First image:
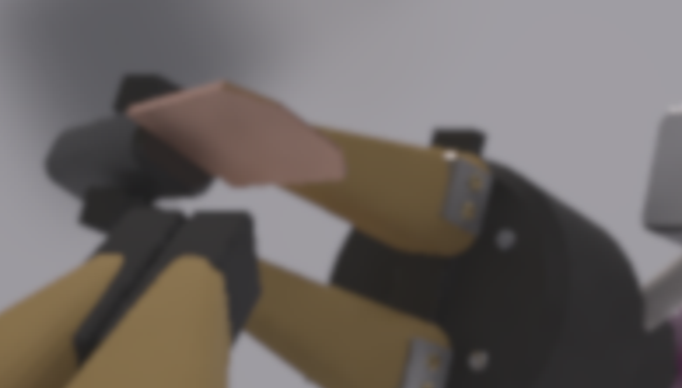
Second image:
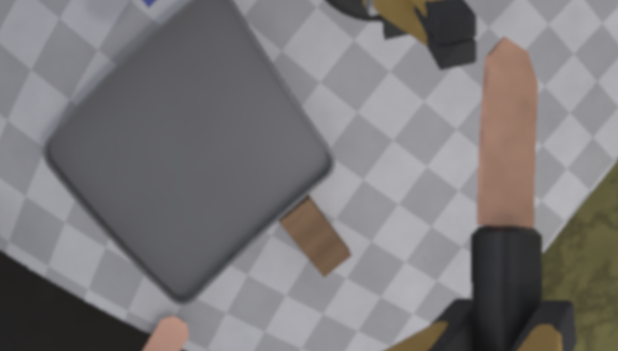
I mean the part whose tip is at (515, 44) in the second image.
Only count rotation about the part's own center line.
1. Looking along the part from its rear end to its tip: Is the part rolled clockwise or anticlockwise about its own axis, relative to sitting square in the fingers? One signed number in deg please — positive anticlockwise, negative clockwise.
13

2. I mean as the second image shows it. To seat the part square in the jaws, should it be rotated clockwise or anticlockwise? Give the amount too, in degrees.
Clockwise, 13°

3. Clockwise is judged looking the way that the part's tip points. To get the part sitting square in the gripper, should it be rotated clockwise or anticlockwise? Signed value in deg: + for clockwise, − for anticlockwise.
13
